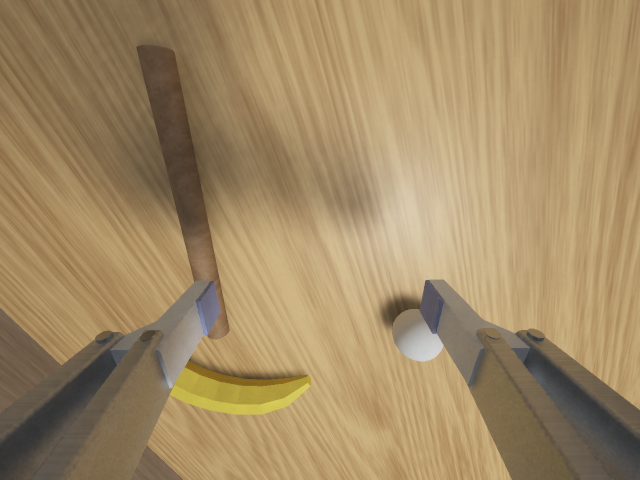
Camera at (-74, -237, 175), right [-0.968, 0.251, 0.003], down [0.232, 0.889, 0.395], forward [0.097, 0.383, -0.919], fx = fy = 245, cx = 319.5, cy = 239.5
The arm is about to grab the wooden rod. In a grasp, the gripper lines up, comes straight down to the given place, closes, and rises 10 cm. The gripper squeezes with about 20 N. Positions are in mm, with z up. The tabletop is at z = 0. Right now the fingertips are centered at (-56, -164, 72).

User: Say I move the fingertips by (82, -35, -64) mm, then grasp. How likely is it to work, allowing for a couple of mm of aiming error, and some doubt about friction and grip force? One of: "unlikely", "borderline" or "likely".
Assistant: likely

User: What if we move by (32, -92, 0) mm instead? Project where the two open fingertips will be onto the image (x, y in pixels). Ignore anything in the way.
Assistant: (39, 120) and (313, 119)

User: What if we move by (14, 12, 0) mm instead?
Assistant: (202, 320) and (397, 319)

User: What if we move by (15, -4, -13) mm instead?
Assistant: (198, 283) and (385, 282)

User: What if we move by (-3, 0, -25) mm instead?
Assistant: (237, 270) and (410, 269)

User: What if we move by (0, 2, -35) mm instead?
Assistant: (240, 266) and (401, 265)

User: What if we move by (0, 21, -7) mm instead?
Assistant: (237, 318) and (420, 317)

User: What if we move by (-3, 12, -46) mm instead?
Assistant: (253, 269) and (402, 268)

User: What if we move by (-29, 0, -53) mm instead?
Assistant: (285, 241) and (434, 241)
